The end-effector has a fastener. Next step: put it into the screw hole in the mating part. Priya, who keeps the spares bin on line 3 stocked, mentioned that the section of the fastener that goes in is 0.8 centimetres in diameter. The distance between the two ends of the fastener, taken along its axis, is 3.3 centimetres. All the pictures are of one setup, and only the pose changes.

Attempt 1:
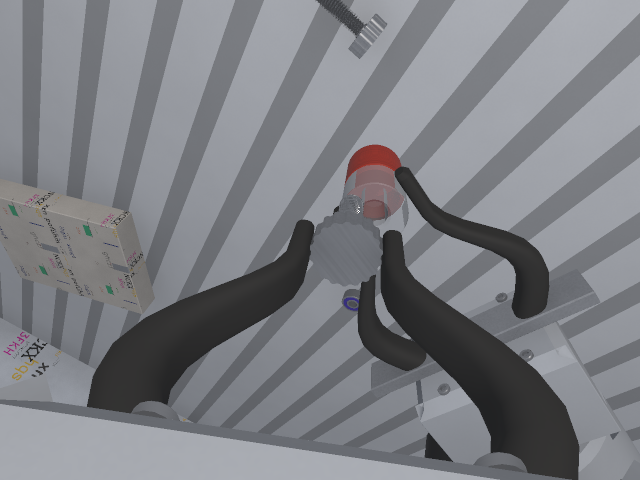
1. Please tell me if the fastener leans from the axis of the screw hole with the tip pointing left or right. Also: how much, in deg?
0°

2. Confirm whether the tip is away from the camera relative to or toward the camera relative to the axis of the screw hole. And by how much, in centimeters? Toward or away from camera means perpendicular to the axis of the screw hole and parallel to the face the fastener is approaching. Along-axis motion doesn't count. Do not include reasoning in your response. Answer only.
Toward, 0.66 cm

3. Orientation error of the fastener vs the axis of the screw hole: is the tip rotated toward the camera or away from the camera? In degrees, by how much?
0°
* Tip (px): (351, 205)

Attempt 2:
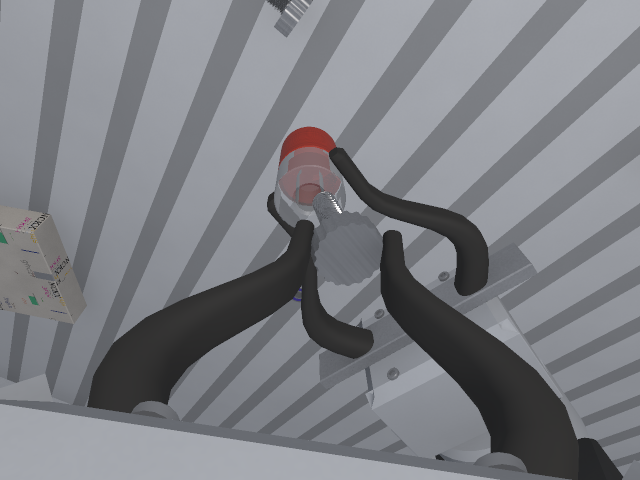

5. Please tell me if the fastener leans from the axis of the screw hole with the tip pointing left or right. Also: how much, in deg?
Left, 10°

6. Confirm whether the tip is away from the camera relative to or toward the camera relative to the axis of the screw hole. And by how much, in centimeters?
Away, 0.03 cm

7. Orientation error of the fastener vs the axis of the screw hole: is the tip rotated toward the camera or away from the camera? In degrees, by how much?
Toward, 2°
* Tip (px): (323, 202)

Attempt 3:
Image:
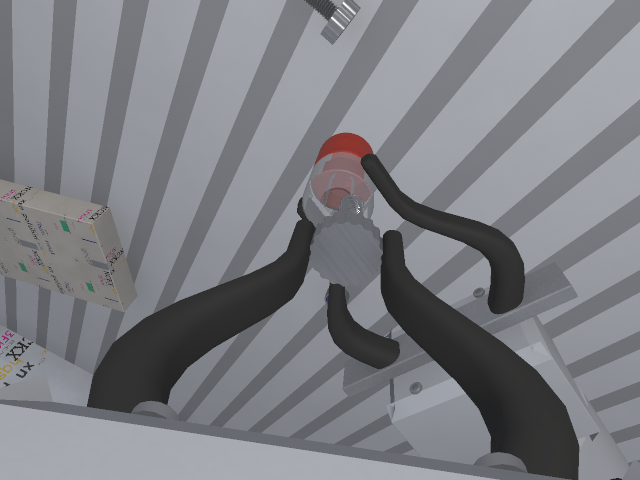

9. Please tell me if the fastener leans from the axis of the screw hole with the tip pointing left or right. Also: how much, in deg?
0°

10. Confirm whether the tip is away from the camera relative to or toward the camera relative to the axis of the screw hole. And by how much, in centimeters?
Toward, 0.06 cm

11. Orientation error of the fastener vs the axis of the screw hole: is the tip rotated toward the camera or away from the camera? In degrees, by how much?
0°
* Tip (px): (351, 205)
